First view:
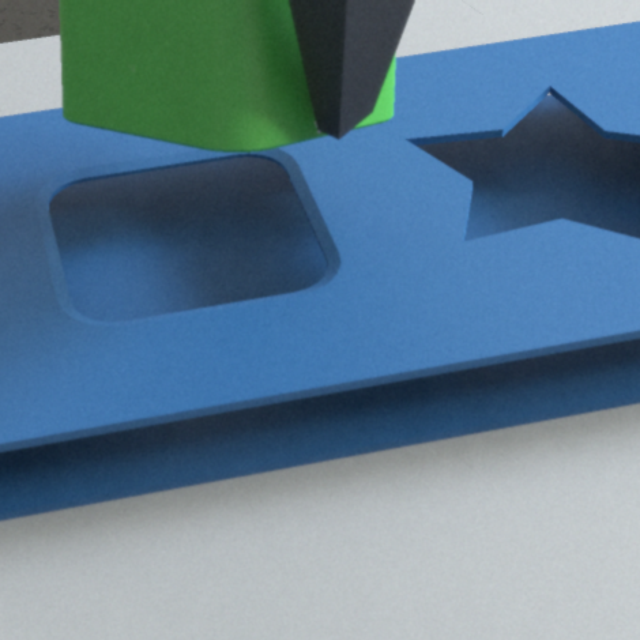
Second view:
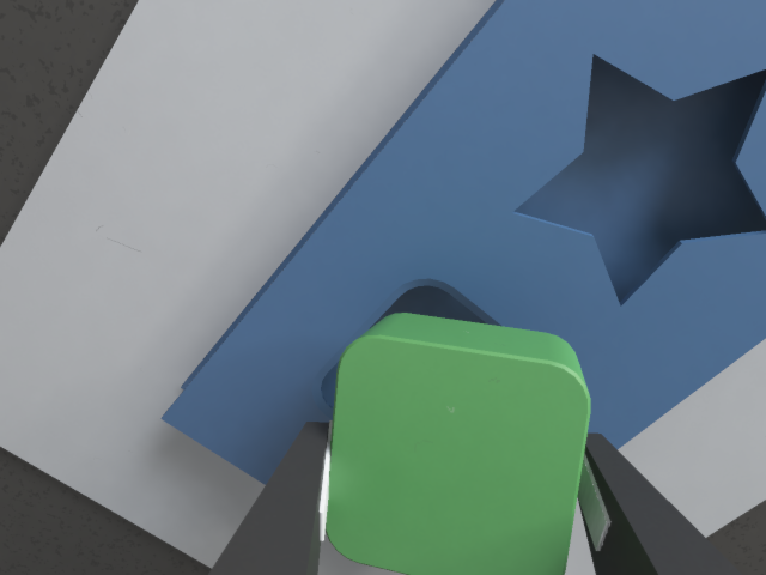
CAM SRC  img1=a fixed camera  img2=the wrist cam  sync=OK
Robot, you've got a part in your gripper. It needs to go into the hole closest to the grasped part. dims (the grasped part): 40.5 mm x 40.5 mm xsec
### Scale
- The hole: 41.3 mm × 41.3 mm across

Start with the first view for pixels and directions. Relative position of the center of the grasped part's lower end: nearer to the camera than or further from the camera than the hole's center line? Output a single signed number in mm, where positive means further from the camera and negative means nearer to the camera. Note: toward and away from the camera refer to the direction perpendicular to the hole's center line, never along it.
0.9
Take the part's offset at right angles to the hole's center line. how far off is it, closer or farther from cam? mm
farther, 0.9 mm
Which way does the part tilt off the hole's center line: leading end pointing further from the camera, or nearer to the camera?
nearer
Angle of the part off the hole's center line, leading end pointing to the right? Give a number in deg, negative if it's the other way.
-3.8
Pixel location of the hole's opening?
[183, 228]
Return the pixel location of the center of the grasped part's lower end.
[228, 117]
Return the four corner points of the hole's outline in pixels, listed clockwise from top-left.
[42, 180], [277, 144], [338, 280], [76, 325]
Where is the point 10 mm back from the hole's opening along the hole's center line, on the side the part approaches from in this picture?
[179, 176]
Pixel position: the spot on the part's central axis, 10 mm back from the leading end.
[228, 53]
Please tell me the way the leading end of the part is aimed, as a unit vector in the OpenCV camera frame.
[-0.01, 0.93, 0.36]
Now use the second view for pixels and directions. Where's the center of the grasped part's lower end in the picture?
[462, 422]
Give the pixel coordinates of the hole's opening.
[431, 389]
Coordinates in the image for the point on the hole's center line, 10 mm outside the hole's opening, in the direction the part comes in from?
[432, 415]
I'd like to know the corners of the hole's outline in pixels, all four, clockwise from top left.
[422, 274], [560, 382], [439, 485], [307, 394]
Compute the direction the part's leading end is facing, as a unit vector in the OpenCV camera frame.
[0.23, -0.13, 0.96]
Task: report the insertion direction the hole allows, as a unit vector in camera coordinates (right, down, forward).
[0.06, -0.43, 0.90]
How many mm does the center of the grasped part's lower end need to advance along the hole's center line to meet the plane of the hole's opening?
19.7 mm
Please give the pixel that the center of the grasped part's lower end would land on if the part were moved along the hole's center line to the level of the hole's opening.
[457, 367]
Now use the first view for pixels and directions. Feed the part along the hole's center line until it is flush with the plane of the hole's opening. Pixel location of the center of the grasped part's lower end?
[234, 222]
